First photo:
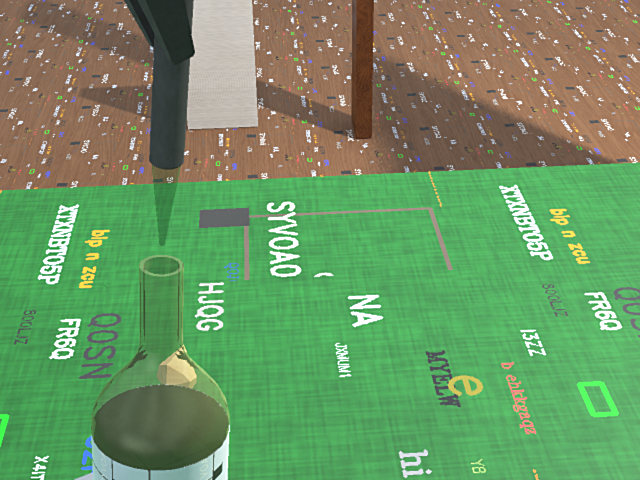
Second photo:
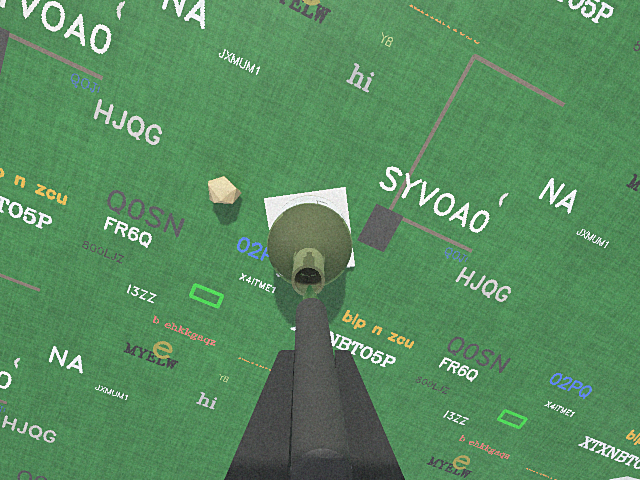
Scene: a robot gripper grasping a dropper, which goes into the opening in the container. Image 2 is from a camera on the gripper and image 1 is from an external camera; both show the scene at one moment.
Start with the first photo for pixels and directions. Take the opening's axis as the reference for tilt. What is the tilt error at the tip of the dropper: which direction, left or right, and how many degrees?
Left, 2°

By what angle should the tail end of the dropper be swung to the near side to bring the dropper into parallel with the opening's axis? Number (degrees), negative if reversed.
-1

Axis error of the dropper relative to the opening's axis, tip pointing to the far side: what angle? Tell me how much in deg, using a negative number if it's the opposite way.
1
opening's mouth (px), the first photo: (161, 265)
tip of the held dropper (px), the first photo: (162, 244)
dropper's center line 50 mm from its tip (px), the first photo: (170, 91)
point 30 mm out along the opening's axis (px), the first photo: (161, 177)
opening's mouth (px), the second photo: (308, 280)
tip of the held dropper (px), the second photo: (309, 287)
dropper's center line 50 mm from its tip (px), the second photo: (312, 339)
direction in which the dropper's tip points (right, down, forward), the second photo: [-0.03, -0.20, 0.98]
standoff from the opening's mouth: 7.8 mm
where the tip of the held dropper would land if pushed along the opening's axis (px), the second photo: (309, 280)
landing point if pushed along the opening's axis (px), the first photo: (162, 266)

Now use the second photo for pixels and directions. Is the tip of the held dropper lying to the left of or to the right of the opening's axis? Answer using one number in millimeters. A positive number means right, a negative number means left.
0.7

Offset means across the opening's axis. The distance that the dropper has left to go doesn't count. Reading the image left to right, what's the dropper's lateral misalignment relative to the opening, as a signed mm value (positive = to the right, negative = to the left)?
+0.7 mm

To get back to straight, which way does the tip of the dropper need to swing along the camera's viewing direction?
Toward the camera

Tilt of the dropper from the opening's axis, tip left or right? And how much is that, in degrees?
left, 2 deg

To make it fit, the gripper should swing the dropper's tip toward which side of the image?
Right
